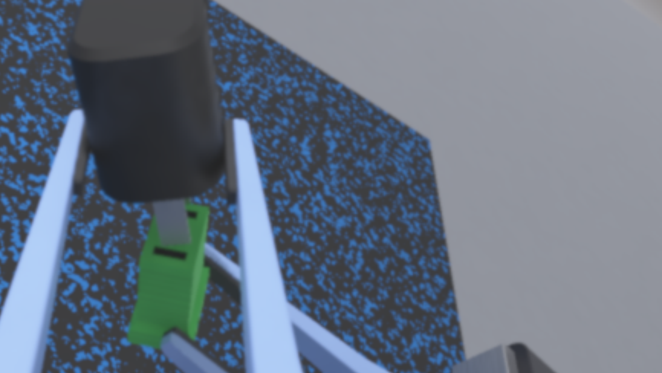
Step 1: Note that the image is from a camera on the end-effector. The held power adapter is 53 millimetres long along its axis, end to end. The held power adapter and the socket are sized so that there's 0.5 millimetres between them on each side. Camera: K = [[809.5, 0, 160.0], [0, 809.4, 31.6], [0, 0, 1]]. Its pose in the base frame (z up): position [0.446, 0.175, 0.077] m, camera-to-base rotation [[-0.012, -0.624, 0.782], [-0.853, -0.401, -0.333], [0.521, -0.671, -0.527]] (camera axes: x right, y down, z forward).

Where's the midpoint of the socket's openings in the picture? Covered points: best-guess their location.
(175, 232)
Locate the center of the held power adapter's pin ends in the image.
(177, 223)
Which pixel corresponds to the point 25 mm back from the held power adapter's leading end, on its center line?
(159, 130)
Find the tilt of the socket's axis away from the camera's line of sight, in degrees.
46°
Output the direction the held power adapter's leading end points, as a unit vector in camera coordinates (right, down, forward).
[0.16, 0.88, 0.45]
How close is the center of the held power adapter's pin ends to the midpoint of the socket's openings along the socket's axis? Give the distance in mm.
1.1 mm
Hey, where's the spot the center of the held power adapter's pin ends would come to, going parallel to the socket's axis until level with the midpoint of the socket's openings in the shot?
(176, 227)
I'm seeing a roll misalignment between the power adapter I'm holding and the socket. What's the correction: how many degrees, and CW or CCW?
10° CW
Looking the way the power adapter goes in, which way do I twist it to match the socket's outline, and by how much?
Clockwise, 10°
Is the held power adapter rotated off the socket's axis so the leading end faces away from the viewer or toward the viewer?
toward
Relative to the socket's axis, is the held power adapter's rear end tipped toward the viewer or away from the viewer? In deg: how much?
away, 2°
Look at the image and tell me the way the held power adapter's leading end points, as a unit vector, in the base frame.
[-0.19, -0.64, -0.75]
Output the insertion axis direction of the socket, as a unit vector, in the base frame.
[-0.14, -0.47, -0.87]
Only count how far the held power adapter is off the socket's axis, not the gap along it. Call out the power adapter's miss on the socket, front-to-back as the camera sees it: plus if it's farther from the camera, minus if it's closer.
+1.6 mm
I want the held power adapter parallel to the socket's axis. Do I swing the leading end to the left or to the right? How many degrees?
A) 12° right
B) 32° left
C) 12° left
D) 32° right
C
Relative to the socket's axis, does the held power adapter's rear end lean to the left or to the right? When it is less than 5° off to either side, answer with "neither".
left
